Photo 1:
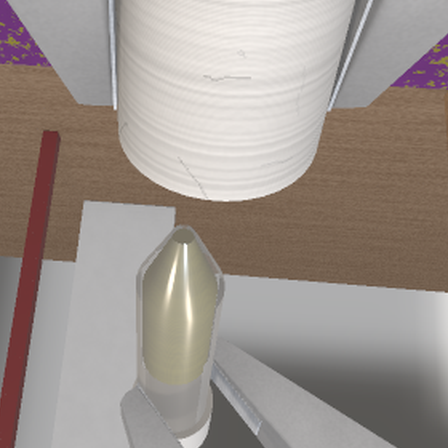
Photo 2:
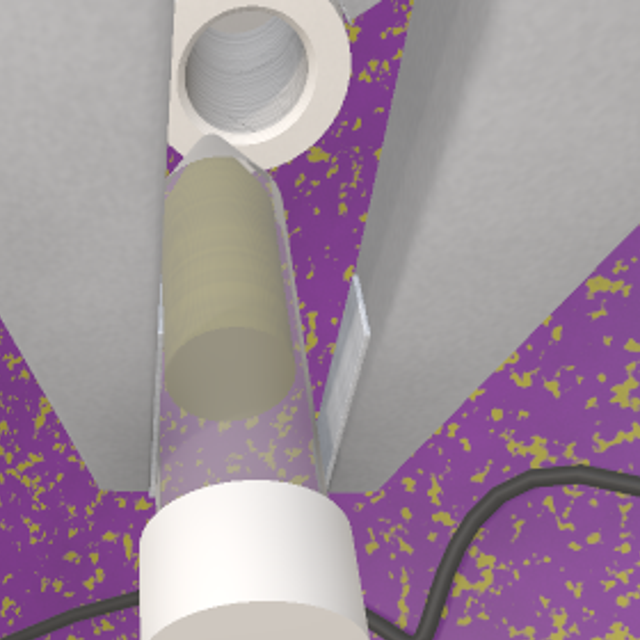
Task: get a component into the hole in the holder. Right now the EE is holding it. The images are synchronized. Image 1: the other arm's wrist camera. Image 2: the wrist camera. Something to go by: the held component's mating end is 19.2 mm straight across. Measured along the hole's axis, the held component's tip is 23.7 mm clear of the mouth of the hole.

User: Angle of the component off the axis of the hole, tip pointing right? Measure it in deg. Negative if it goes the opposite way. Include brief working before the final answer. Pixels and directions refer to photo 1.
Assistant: Tip at (183, 234)
50 mm back along its center line: (175, 354)
If it were straight, that would be at (173, 363)
The difference has a component of 0.5 px right
At about 4.03 px/mm, that's 0.5 / 4.03 = 0.1 mm
Its back end leans asin(0.1 / 50) = 0° that way
So: 0
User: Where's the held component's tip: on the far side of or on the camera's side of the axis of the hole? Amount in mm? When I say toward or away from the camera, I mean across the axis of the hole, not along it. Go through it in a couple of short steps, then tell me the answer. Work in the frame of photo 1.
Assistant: Photo 1: tip at (183, 234), hole at (217, 128)
Photo 2: tip at (210, 148), hole at (246, 79)
Let g be the gap along the axis, d the offset away from photo 1's camera, and s the offset to the right in photo 1
s ≈ -4.2 mm
In photo 1 it looks 21.3 mm out along the axis: 0.76 g - 0.66 d - 0.02 s = 21.3
In photo 2 it looks 8.7 mm out along the axis: 0.45 g + 0.76 d - 0.46 s = 8.7
Solving: g = 23.5 mm, d = -5.0 mm
So: 5.0 mm to the camera's side
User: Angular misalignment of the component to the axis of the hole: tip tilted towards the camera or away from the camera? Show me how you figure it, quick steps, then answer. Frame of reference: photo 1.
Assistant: Tip at (183, 234)
50 mm back along its center line: (175, 354)
If it were straight, that would be at (173, 363)
The difference has a component of 9.2 px away from the camera
At about 3.64 px/mm, that's 9.2 / 3.64 = 2.5 mm
Its back end leans asin(2.5 / 50) = 3° that way, so its tip points towards the camera
So: towards
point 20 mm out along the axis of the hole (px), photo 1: (208, 204)
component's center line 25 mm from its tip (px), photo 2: (219, 251)
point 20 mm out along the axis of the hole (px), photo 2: (251, 142)
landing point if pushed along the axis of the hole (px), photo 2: (208, 72)
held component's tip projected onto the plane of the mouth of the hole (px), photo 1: (190, 145)
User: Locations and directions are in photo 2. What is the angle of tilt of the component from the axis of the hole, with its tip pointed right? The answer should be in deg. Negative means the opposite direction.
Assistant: -2
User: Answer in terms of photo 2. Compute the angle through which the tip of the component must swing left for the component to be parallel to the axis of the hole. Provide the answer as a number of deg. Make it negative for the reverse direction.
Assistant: -2
